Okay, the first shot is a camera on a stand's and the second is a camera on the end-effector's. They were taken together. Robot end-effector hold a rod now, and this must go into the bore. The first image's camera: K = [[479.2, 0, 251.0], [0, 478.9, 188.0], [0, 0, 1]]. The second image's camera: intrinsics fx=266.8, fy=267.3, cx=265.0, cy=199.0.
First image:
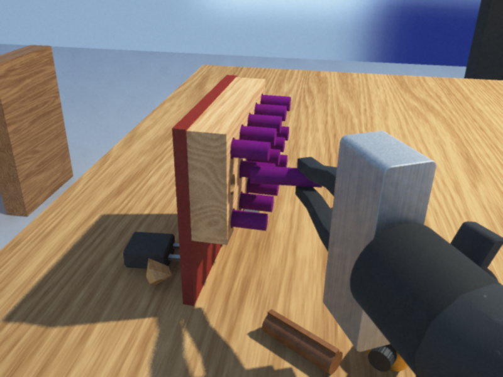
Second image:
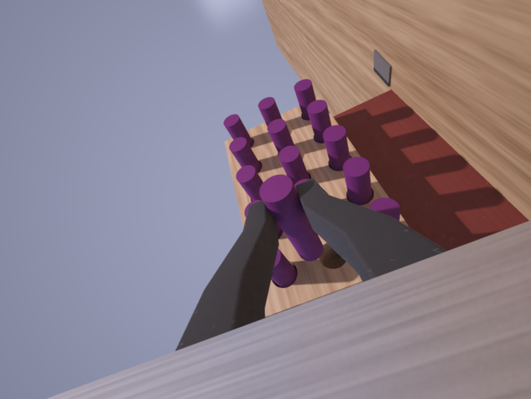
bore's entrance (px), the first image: (232, 184)
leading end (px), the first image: (251, 174)
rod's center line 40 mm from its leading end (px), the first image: (297, 177)
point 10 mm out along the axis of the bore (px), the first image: (243, 185)
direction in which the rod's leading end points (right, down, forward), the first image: [-0.99, -0.06, 0.11]
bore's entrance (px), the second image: (332, 254)
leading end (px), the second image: (310, 249)
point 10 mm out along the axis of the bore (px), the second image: (330, 248)
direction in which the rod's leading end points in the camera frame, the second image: [0.38, 0.58, 0.72]
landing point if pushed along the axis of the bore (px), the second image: (316, 258)
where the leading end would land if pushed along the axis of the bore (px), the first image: (233, 172)
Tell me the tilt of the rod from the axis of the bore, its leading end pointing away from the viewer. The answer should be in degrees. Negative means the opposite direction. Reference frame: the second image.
-4
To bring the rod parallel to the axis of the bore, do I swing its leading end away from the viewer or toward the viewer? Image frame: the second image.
away
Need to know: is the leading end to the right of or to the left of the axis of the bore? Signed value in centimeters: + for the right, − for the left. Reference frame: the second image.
-1.08
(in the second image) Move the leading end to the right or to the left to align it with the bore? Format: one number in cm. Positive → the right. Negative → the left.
+1.08
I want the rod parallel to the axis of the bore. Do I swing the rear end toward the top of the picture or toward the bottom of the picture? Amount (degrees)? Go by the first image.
down, 3°
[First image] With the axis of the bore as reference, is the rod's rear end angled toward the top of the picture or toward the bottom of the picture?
up
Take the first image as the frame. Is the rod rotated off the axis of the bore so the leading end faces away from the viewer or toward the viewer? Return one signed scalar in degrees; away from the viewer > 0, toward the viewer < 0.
-4
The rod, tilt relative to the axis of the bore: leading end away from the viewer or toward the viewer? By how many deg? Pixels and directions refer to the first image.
toward, 4°
